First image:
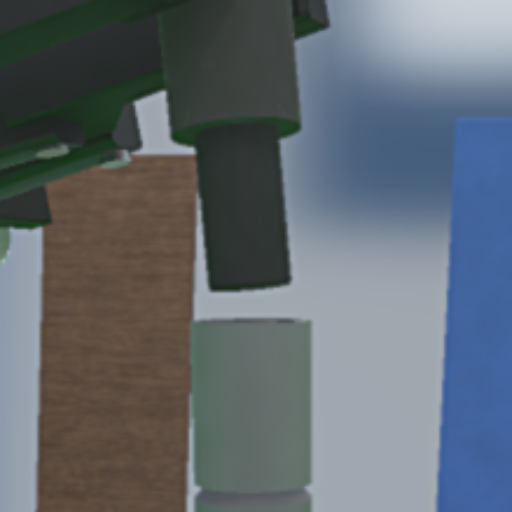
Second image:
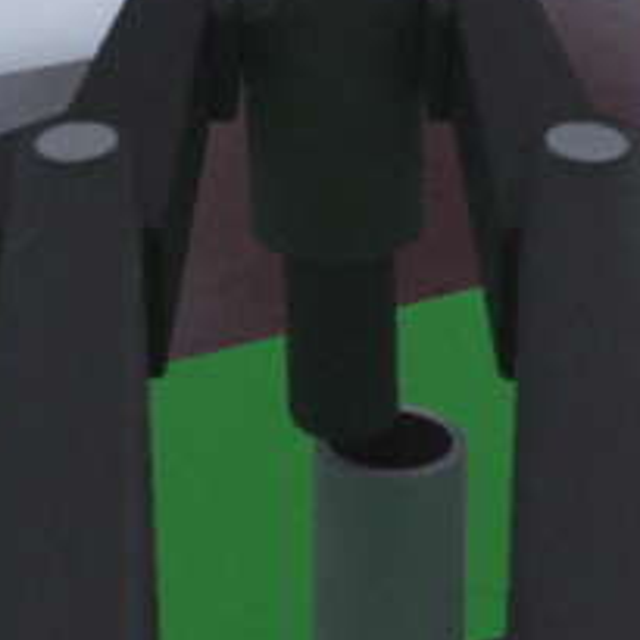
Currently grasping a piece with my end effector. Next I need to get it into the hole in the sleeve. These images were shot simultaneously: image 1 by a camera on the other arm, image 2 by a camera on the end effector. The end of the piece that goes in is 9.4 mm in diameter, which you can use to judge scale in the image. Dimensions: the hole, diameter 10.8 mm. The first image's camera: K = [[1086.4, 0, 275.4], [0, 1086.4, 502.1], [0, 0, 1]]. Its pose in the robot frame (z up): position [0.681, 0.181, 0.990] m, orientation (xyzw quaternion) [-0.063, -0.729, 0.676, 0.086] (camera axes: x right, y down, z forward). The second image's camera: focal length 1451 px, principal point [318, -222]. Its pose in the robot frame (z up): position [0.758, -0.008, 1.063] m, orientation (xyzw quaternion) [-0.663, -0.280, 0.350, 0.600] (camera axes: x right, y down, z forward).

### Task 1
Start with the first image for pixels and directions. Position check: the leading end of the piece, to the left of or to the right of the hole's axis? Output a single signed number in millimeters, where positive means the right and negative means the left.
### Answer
-0.1

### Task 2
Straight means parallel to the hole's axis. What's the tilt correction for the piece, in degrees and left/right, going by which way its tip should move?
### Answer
5° left

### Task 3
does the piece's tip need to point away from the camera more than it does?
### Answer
yes

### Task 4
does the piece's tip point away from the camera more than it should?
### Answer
no

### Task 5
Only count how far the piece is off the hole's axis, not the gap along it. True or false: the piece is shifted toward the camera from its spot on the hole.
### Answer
False

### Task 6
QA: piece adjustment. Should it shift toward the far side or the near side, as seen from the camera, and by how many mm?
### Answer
Near side, 4.6 mm
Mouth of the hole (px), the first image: [251, 320]
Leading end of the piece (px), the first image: [250, 287]
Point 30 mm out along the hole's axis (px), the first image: [248, 24]
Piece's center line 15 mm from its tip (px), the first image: [237, 149]
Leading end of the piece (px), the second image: [343, 410]
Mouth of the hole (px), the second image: [389, 439]
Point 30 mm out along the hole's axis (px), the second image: [393, 91]
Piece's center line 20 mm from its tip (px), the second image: [336, 184]
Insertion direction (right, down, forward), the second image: [-0.01, 1.00, 0.02]
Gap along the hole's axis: 3.4 mm
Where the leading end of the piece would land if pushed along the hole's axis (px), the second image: [343, 450]
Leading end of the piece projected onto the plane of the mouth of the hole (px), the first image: [250, 318]

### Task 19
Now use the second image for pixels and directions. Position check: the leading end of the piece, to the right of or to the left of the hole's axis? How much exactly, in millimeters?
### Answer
Left, 4.0 mm

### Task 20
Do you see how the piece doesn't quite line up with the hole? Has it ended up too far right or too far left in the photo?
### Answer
It's ended up too far left.
